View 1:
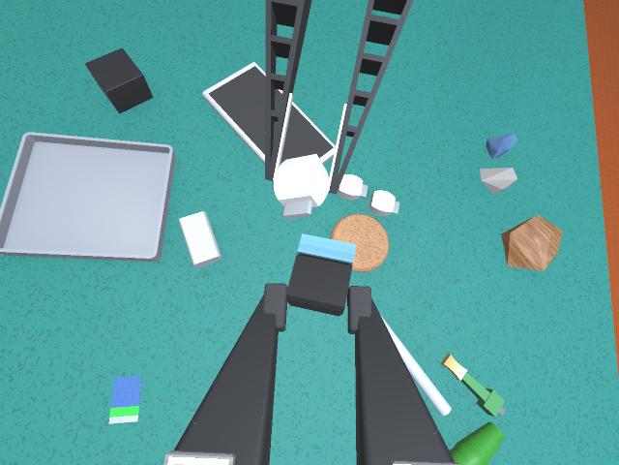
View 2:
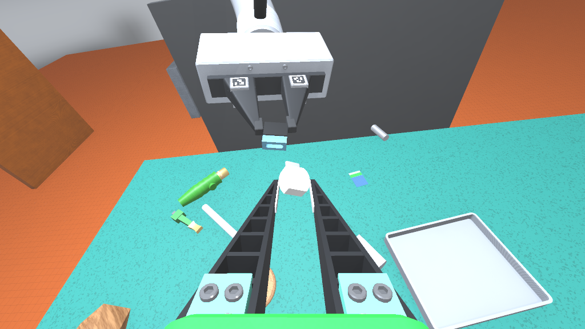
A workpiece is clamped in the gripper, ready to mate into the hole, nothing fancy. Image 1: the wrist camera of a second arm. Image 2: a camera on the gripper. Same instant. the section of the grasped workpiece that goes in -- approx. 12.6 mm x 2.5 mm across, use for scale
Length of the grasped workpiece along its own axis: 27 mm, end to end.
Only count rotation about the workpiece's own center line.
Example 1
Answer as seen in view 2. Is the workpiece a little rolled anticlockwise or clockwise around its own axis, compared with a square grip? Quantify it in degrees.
27° clockwise
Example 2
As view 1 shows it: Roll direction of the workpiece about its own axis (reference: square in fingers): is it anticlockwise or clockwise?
anticlockwise
